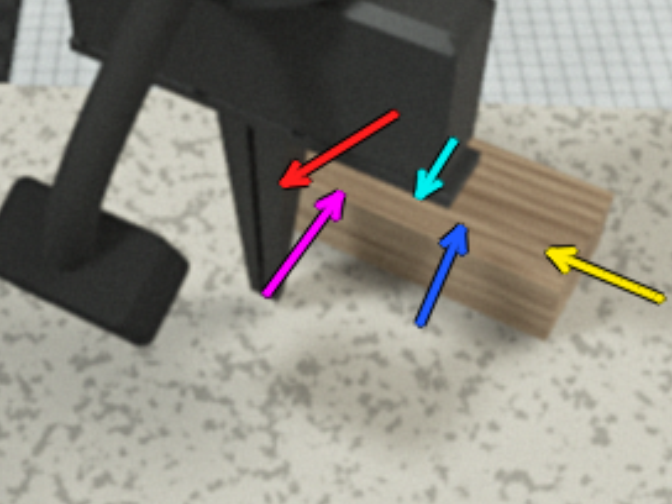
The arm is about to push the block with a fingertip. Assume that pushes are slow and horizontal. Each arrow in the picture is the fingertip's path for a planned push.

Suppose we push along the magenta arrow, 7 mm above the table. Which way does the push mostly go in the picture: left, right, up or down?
up

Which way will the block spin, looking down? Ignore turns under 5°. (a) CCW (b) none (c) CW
c
